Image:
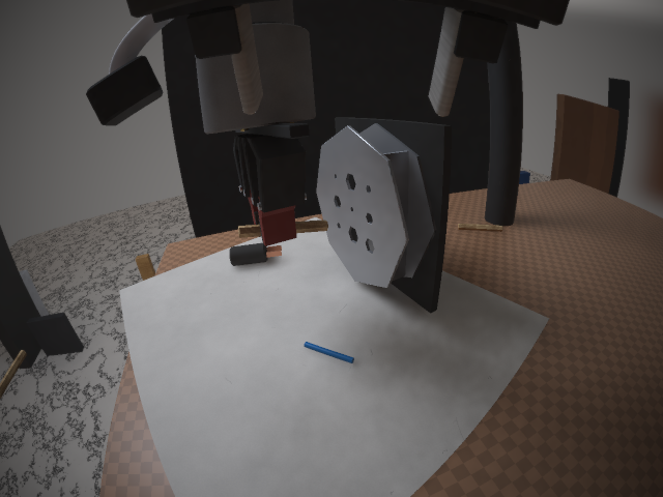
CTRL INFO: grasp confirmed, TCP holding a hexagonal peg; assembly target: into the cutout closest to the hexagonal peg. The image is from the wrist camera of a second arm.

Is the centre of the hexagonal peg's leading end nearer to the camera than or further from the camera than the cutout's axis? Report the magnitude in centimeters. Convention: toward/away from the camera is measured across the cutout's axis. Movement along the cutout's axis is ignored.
0.16 cm nearer
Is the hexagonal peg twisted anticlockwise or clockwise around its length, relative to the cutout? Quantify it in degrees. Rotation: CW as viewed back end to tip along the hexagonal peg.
Hard to tell from this view: probably between 22 deg clockwise and 20 deg anticlockwise. I'd look again from closer, or from another side.
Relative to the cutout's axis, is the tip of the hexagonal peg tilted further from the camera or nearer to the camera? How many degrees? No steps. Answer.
4 deg nearer
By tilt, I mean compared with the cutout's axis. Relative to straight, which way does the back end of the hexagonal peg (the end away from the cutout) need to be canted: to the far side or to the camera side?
Camera side
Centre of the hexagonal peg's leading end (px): [326, 225]
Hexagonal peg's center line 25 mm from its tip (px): [293, 227]
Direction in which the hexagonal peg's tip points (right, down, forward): [0.94, -0.09, 0.33]
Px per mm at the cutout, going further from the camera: 0.7
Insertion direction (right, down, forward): [0.88, -0.26, 0.39]
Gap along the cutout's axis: 3.69 cm
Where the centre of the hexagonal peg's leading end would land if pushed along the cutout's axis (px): [369, 214]
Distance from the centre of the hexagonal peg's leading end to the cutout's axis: 0.37 cm
